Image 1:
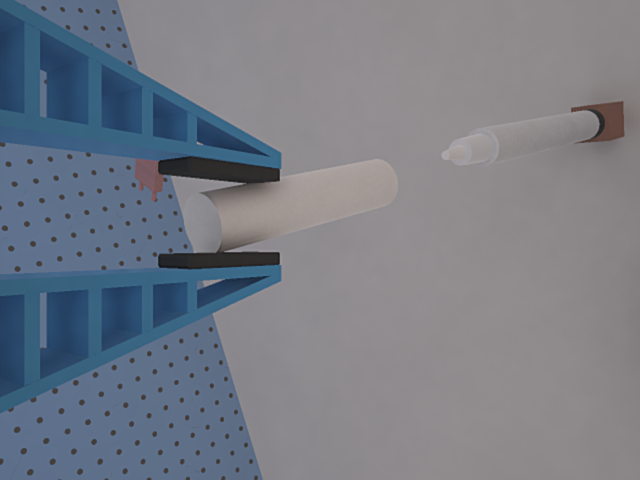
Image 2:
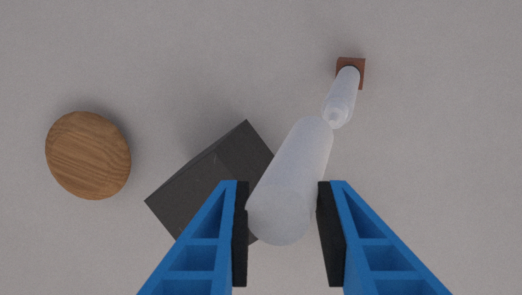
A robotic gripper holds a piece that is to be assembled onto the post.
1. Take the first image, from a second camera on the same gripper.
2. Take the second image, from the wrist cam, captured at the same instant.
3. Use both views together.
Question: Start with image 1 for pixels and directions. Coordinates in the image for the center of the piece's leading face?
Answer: (379, 182)
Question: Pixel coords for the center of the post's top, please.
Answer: (445, 155)
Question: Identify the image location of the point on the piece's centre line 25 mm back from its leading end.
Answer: (307, 199)
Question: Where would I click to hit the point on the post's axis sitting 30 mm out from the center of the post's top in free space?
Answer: (376, 170)
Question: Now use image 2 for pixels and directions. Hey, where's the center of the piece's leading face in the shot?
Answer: (312, 136)
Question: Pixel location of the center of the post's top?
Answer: (332, 123)
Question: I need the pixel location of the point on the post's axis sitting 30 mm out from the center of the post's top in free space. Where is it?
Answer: (322, 150)
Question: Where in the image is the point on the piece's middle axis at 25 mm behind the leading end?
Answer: (299, 165)
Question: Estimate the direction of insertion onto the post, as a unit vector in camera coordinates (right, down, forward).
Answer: [0.22, -0.28, 0.94]
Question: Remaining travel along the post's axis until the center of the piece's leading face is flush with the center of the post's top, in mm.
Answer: 26 mm
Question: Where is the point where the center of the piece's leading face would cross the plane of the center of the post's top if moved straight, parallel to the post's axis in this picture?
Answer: (322, 114)
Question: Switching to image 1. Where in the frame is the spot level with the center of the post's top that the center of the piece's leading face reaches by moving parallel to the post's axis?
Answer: (438, 168)
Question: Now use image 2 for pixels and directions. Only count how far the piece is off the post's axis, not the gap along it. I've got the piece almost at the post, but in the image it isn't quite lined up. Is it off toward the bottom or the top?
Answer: top
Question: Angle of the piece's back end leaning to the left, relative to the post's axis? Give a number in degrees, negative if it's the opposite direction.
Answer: -0.3
